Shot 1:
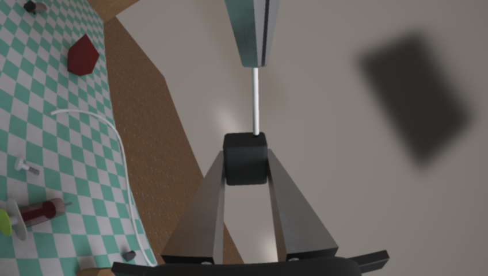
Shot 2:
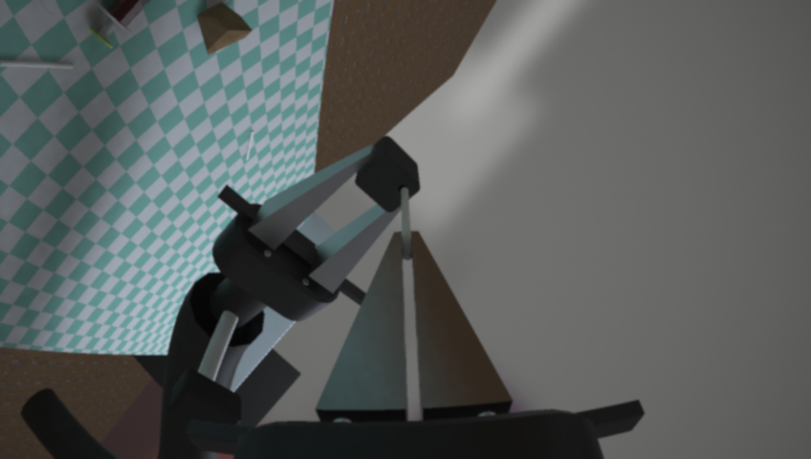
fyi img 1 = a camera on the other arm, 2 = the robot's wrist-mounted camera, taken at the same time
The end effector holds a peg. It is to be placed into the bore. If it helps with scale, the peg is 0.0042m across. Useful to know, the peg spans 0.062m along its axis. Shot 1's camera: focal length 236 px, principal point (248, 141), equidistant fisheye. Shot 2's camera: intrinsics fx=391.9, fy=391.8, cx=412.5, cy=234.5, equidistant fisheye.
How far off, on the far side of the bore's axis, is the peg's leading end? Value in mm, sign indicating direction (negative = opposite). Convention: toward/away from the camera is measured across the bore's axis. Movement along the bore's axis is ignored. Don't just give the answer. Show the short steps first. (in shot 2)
Shot 2: tip at (404, 190), bore at (402, 189)
Shot 1: tip at (256, 134), bore at (254, 136)
Let g be the gap along the axis, d the offset away from shot 2's camera, and s the offset to the right in shot 2
s ≈ 1.2 mm
In shot 2 it looks 0.6 mm out along the axis: 0.46 g + 0.89 d - 0.01 s = 0.6
In shot 1 it looks 1.3 mm out along the axis: 0.91 g - 0.25 d + 0.32 s = 1.3
Solving: g = 1.0 mm, d = 0.1 mm
Answer: 0.1
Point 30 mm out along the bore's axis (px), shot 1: (253, 95)
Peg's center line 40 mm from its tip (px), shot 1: (254, 79)
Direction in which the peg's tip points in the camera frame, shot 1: [0.03, 0.90, 0.43]
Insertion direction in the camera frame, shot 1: [0.03, 0.90, 0.43]
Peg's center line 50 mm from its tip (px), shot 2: (406, 242)
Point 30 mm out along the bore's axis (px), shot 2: (403, 217)
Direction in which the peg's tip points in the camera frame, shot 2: [-0.04, -0.56, 0.82]
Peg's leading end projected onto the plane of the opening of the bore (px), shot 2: (404, 189)
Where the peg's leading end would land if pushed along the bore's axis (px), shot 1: (256, 135)
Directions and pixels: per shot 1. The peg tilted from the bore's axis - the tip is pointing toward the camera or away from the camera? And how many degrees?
0 deg
